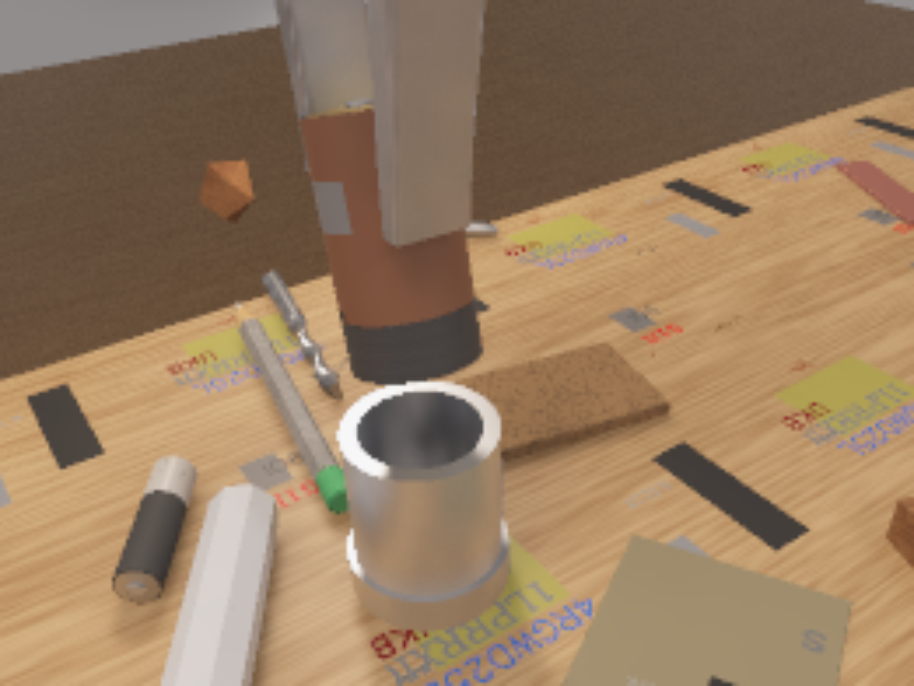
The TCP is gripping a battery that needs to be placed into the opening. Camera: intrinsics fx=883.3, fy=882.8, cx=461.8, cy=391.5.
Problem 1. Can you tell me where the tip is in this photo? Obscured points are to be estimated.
(417, 360)
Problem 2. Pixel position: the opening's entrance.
(419, 427)
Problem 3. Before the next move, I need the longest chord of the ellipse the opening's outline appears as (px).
128 px
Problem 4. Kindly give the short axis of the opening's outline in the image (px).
78 px
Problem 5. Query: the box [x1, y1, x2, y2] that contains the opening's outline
[356, 390, 483, 469]
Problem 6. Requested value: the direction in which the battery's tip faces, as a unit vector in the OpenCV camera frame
[0.15, 0.92, 0.36]
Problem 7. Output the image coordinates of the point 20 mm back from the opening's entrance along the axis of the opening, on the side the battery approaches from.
(415, 364)
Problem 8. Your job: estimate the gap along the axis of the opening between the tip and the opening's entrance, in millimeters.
22.1 mm
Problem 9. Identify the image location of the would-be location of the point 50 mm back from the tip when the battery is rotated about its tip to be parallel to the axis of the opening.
(403, 166)
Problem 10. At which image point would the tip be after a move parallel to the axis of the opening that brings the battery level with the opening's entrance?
(422, 430)
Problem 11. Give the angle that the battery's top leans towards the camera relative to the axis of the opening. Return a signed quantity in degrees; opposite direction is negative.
-14.9
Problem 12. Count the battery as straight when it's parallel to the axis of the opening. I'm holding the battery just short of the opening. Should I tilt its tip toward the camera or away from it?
Away from the camera.
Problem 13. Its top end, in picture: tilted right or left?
left
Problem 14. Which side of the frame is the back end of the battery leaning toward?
Left
